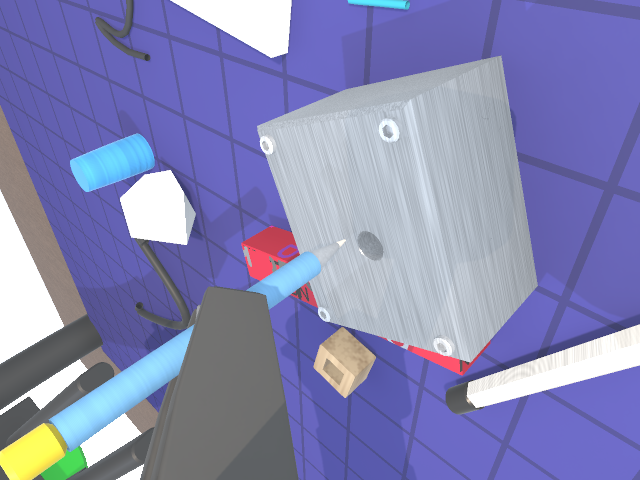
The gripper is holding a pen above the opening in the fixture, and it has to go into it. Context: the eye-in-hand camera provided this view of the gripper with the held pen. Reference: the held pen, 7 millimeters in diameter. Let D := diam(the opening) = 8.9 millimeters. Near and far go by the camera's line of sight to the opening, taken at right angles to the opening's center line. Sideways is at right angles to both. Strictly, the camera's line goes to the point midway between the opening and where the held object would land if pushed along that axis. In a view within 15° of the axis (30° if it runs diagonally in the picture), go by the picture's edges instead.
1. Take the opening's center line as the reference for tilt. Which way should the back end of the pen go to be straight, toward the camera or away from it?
Away from the camera, by 4°.
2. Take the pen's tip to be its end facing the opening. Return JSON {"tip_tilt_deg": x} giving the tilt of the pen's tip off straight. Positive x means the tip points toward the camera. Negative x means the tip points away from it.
{"tip_tilt_deg": -4}
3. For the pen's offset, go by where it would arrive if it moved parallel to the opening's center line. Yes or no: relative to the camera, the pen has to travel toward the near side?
Yes
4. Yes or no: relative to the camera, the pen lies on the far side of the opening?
Yes
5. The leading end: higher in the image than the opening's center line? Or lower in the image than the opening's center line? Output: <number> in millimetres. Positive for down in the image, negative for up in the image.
-5
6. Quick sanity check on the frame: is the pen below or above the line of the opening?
Above
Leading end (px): (344, 240)
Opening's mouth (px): (369, 246)
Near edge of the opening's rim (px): (378, 240)
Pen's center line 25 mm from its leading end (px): (283, 282)
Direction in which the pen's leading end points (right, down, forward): [0.65, -0.42, 0.63]
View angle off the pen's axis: 49°
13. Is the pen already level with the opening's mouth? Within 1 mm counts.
Yes
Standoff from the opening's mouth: 0 mm
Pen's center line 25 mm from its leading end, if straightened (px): (280, 283)
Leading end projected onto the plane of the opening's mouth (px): (345, 240)
